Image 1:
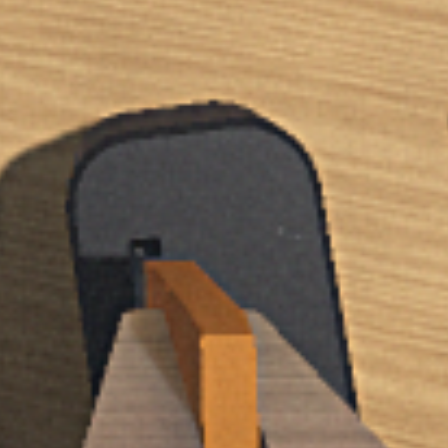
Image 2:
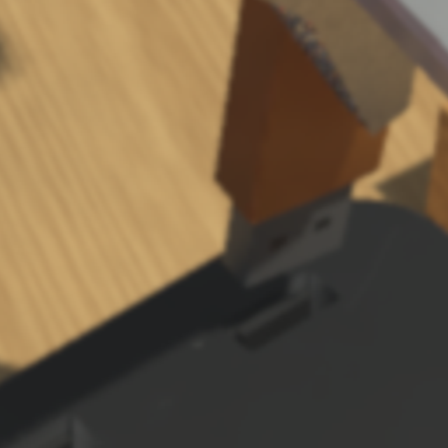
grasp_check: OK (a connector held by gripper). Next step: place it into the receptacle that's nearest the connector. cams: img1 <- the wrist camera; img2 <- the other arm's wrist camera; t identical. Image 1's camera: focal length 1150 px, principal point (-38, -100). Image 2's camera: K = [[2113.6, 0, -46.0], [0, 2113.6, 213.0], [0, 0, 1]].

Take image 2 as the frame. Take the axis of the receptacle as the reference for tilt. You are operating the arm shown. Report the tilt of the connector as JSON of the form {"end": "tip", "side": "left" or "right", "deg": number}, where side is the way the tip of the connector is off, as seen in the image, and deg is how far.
{"end": "tip", "side": "left", "deg": 5}
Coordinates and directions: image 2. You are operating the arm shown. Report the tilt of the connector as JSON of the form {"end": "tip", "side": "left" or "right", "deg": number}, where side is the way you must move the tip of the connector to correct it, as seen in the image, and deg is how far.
{"end": "tip", "side": "right", "deg": 5}
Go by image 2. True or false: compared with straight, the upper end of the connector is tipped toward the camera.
True
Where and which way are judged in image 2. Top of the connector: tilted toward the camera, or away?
Toward
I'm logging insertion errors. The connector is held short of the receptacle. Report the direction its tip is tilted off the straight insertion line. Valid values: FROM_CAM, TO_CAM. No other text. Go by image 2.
FROM_CAM
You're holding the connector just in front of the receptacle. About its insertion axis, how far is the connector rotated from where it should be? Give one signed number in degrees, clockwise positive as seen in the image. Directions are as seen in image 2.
+7°
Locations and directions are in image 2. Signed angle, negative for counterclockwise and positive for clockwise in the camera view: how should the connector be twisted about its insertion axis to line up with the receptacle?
-7°
